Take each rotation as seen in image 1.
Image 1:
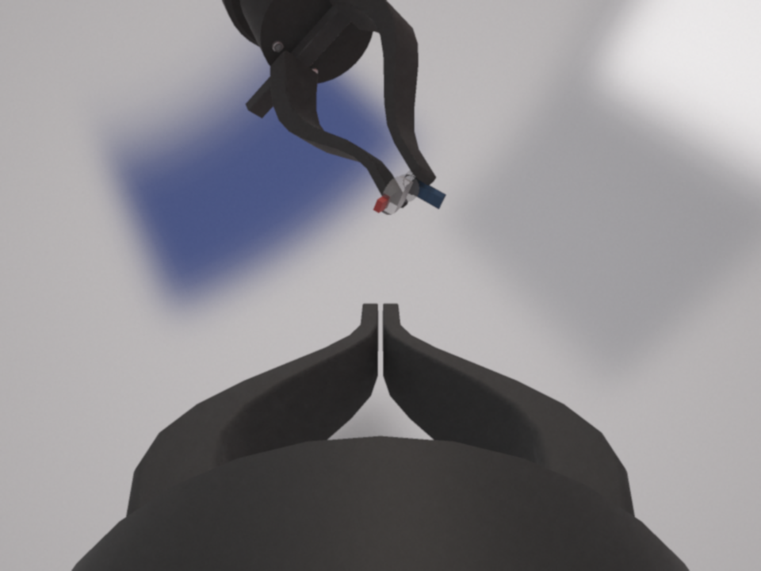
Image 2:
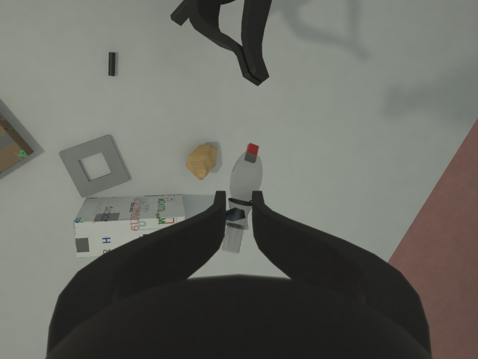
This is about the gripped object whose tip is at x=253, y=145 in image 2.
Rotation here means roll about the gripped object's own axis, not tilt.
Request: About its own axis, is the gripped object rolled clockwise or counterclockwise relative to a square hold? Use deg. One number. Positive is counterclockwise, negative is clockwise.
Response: +23
